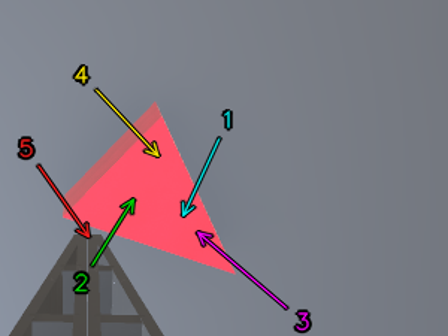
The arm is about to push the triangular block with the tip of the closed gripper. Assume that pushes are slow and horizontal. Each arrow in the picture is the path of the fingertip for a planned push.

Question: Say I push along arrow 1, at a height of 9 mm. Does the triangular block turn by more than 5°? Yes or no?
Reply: Yes
